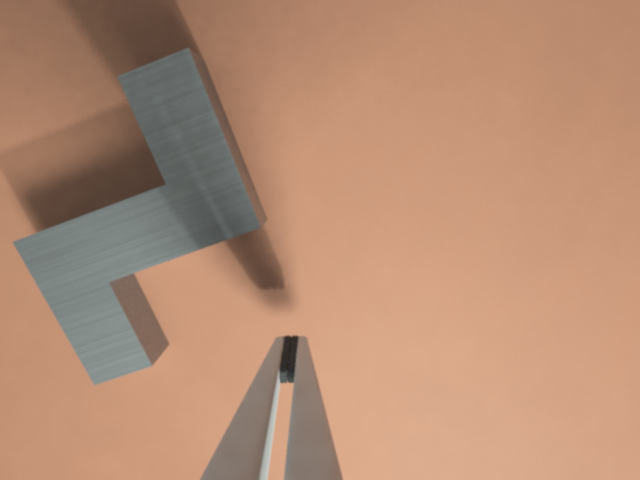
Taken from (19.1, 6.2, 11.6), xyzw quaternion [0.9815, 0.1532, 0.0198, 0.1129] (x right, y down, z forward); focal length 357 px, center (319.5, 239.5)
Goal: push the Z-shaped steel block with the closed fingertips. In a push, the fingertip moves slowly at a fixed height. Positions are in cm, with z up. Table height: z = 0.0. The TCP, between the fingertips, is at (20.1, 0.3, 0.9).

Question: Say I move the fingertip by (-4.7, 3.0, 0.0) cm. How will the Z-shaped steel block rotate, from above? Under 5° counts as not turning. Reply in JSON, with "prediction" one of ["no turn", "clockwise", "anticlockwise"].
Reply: {"prediction": "anticlockwise"}
